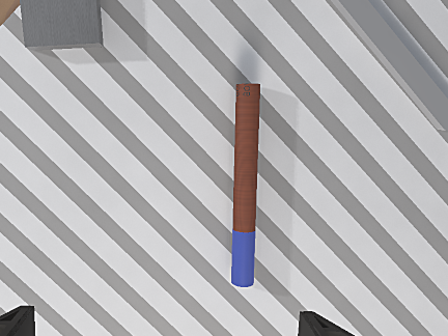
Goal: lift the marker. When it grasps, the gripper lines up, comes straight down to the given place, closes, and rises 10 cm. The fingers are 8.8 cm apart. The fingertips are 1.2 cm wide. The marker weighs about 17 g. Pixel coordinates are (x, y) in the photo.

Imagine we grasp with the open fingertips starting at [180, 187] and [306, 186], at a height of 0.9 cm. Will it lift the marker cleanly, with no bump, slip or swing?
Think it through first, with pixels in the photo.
Way in: clear.
The fingers overlap it by 0.7 cm from their tips.
Width at the pads: 1.5 cm
Once gripped, the pads press on it about 5° from head-on.
Weight: about 17 g
Center of mass: [245, 188], 0.1 cm horizontally from the middle of where it's gripped
The pads can hold that.
Answer: Yes.
